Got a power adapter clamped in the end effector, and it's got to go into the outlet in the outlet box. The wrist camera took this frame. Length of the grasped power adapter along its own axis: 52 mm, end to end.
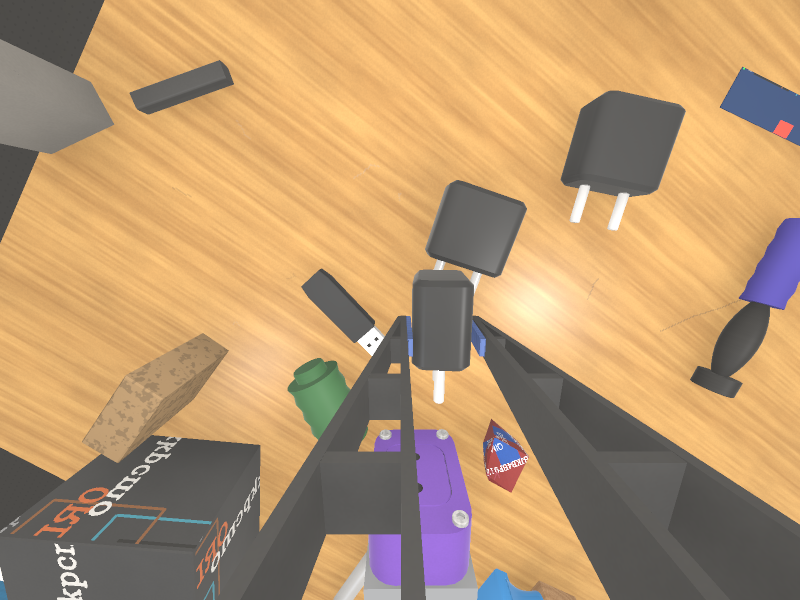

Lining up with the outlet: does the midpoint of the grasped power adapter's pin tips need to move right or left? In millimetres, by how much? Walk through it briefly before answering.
Tip at (437, 390), outlet at (415, 471)
Gap along the axis ≈ 39.9 mm
Pushed straight in, it lands at (435, 465)
Its miss has a component of 20.2 px right
Scale that way ≈ 2.12 px/mm
Offset = 20.2 / 2.12 = 9.5 mm
So: left, 9.5 mm
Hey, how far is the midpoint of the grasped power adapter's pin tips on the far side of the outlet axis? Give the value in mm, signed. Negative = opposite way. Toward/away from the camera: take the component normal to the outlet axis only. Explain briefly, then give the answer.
Tip at (437, 390), outlet at (415, 471)
Gap along the axis ≈ 39.9 mm
Pushed straight in, it lands at (435, 465)
Its miss has a component of 6.7 px farther from the camera
Scale that way ≈ 1.59 px/mm
Offset = 6.7 / 1.59 = 4.2 mm
So: 4.2
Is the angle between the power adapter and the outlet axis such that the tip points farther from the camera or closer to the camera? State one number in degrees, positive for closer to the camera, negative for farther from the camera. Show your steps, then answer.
If it were straight, the power adapter would be seen about 61° from end-on
It's seen about 62° from end-on
Its rear end leans 62 - 61 = 1° farther from the camera, so its tip points closer to the camera
So: 1
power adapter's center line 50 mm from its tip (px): (441, 280)
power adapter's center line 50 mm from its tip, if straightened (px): (440, 280)
